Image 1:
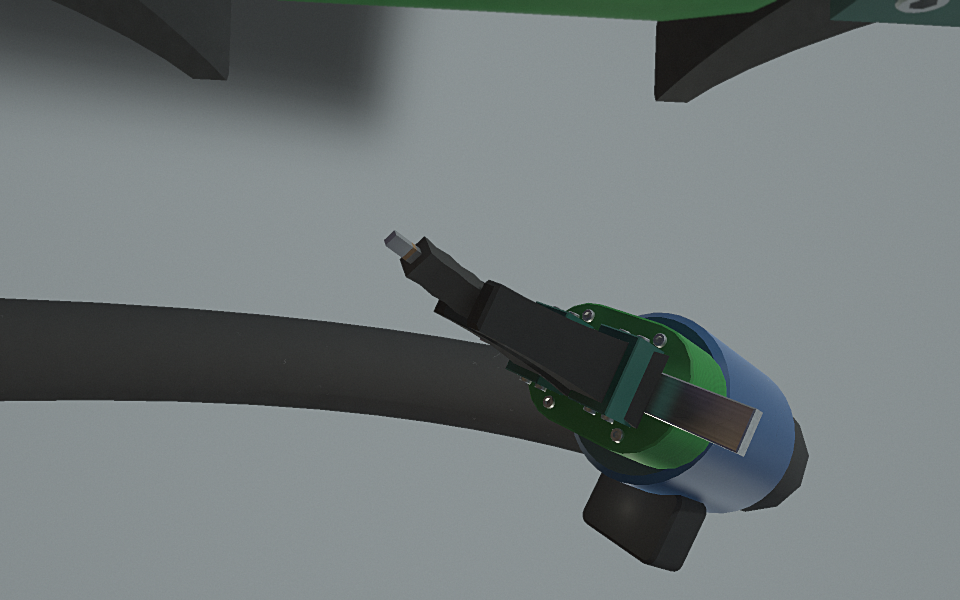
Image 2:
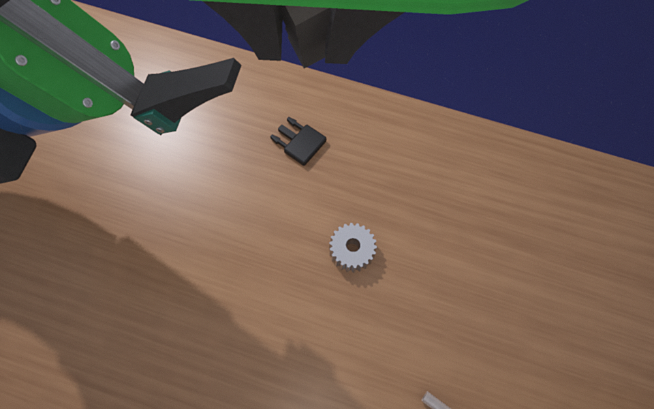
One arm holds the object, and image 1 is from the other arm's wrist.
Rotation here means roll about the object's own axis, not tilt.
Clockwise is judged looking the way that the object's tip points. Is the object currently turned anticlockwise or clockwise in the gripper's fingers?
anticlockwise

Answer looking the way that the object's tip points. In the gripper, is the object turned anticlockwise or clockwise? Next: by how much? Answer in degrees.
30 degrees anticlockwise

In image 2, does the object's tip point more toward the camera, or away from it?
away
